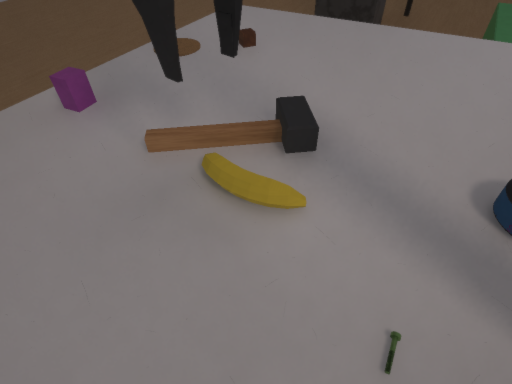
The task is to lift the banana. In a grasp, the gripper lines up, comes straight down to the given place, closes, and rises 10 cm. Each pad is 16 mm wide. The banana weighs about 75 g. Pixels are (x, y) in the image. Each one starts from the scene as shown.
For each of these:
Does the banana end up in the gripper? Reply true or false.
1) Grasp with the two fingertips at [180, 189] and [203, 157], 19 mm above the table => false
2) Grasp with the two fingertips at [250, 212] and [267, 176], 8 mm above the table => true
